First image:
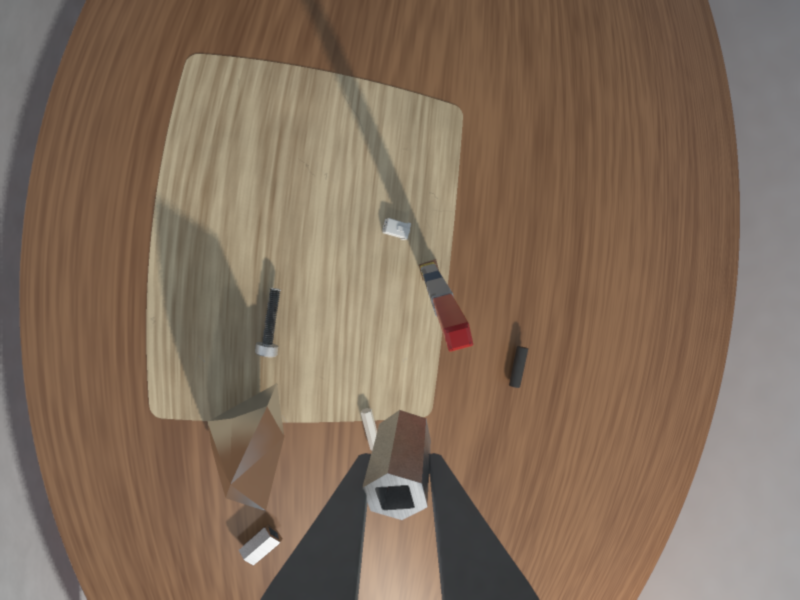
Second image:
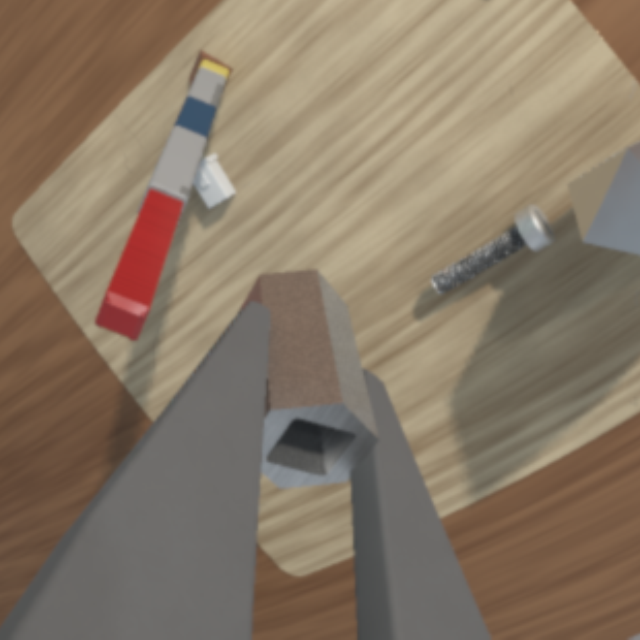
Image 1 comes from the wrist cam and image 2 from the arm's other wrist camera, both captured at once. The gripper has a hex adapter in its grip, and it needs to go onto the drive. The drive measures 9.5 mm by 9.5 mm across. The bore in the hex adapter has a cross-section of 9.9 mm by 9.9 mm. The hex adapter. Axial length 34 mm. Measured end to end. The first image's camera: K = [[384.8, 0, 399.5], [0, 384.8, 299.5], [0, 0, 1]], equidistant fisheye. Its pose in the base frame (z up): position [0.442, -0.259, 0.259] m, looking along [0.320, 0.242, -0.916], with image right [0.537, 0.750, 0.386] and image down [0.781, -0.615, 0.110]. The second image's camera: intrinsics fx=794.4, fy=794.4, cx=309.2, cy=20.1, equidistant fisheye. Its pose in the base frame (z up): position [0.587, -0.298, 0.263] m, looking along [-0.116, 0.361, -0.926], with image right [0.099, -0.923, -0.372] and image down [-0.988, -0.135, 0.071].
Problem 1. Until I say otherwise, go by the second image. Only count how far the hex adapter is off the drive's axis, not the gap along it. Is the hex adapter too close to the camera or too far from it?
Too close

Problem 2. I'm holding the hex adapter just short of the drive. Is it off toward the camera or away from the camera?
It's off toward the camera.

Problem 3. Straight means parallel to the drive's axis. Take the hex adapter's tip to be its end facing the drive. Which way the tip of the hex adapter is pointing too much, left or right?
It points too much to the left.

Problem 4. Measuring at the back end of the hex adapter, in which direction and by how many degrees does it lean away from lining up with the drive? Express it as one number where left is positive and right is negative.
-6°

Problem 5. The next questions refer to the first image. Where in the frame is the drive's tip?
[459, 338]

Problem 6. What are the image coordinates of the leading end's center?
[405, 431]

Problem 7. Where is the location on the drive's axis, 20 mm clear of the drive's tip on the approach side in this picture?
[468, 359]

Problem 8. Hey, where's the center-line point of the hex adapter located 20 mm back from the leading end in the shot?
[399, 467]

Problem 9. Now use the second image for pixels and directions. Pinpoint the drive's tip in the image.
[120, 321]

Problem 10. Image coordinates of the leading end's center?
[291, 309]

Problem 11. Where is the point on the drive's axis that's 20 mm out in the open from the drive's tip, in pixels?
[97, 384]

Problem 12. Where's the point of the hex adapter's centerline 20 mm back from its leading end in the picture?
[301, 384]

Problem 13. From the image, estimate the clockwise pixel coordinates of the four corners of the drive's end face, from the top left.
[107, 299], [144, 314], [132, 341], [96, 327]

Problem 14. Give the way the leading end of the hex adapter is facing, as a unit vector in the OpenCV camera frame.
[-0.10, -0.27, 0.96]

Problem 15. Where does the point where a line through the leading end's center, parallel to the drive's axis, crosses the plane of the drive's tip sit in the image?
[293, 274]

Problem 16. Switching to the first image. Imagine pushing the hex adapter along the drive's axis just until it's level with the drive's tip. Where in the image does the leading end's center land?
[404, 415]

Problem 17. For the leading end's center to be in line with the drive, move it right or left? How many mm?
right, 24.6 mm

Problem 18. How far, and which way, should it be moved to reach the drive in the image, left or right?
24.6 mm right
